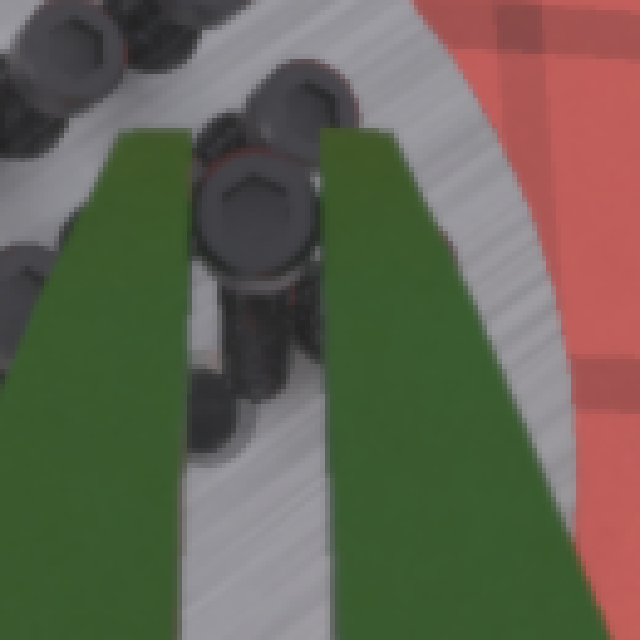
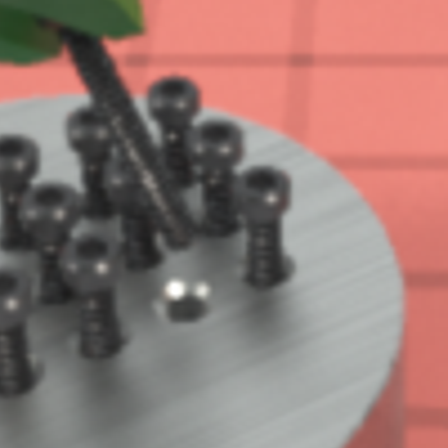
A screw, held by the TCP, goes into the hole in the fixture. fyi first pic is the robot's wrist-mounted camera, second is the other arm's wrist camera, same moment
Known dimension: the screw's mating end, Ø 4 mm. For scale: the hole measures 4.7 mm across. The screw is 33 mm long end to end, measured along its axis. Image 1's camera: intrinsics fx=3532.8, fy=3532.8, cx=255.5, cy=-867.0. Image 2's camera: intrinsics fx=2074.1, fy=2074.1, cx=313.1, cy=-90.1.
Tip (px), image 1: (255, 367)
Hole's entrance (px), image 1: (204, 407)
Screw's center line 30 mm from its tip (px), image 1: (255, 225)
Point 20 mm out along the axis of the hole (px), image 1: (327, 330)
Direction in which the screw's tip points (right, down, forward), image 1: [0.00, 0.52, 0.85]
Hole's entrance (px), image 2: (185, 302)
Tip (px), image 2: (184, 240)
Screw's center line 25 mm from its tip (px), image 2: (86, 49)
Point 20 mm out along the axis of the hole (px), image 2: (173, 149)
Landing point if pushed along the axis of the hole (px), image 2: (188, 298)
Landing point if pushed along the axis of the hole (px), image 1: (210, 396)
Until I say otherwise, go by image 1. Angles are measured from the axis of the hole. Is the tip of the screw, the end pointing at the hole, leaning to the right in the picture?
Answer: Yes
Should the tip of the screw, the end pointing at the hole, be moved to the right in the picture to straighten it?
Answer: No
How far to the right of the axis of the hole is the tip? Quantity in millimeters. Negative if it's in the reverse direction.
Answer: 0
